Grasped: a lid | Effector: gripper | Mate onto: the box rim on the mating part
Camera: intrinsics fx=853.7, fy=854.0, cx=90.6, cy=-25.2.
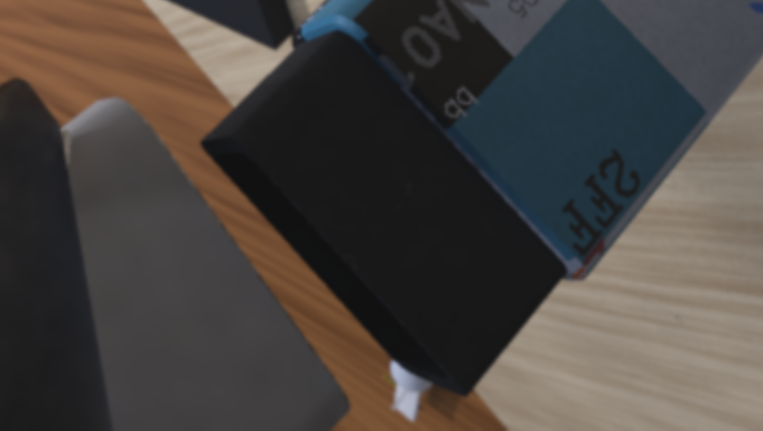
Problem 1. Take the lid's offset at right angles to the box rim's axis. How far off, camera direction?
4 mm too far from the camera.

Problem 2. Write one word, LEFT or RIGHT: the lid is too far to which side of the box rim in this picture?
LEFT

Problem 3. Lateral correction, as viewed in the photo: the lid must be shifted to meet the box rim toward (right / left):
Right

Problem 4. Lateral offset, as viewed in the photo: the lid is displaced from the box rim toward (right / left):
Left

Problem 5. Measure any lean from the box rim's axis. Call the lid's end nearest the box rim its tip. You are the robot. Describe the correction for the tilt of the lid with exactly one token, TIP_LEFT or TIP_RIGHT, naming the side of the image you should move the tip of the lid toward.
TIP_LEFT

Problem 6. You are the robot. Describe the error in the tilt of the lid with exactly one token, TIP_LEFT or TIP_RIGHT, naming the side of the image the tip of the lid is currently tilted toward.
TIP_RIGHT

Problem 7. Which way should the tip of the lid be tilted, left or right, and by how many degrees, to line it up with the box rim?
Left, 5 degrees
